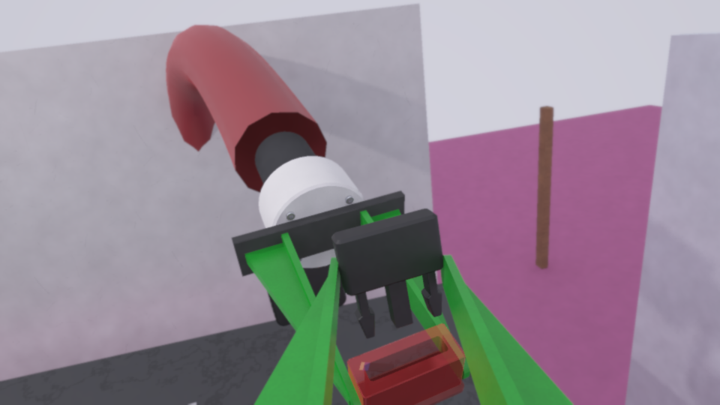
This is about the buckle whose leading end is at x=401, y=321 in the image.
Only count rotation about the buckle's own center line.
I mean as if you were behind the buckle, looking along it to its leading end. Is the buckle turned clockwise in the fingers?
No

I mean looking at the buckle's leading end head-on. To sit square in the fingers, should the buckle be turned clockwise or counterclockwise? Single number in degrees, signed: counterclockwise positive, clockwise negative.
+14
